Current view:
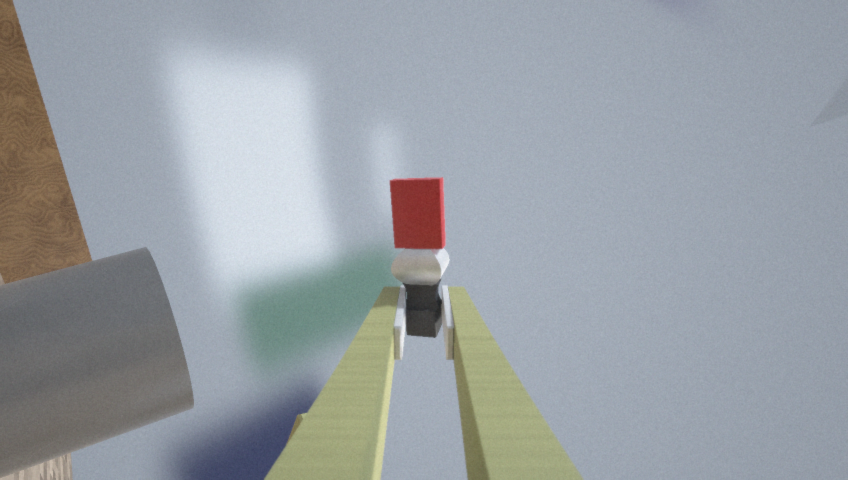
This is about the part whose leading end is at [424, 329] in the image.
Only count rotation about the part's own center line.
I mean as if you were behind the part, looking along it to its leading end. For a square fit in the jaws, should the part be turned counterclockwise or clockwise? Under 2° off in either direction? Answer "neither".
counterclockwise
